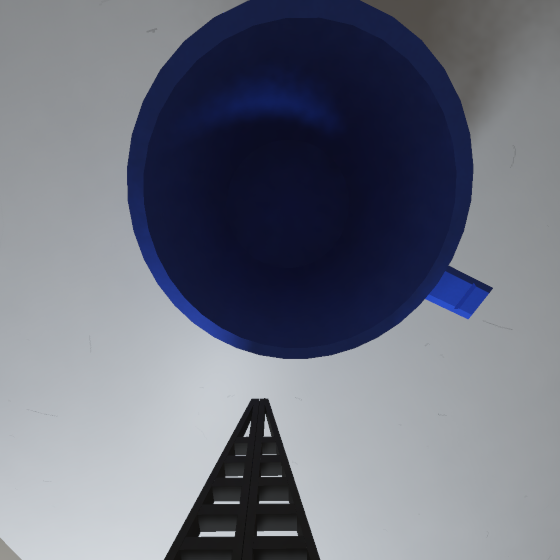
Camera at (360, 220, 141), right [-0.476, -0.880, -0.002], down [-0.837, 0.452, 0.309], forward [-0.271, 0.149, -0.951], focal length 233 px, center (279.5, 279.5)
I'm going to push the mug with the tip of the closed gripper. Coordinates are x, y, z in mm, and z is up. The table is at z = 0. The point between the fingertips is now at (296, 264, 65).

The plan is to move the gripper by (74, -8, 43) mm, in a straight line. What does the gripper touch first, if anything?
Nothing
